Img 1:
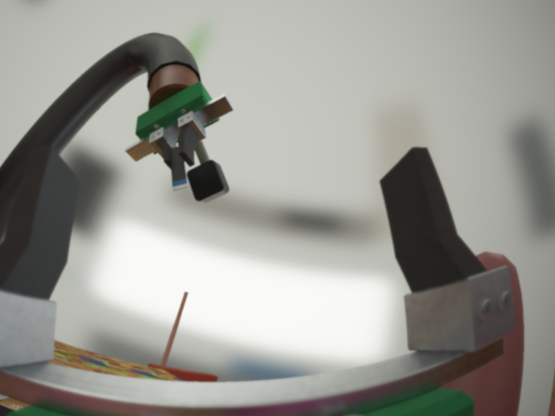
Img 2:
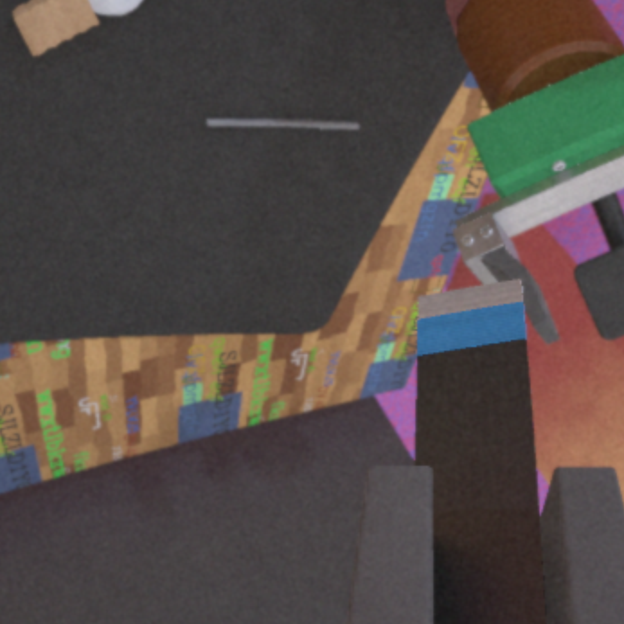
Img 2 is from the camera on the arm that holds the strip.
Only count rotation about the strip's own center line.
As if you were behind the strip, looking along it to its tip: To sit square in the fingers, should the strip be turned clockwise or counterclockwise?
Clockwise
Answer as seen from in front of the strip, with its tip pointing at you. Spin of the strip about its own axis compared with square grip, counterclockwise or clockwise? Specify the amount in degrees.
Clockwise, 16 degrees
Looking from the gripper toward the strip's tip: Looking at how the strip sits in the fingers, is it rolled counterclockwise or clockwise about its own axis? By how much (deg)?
Counterclockwise, 16 degrees
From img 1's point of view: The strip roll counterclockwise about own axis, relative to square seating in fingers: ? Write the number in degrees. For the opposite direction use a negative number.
-16
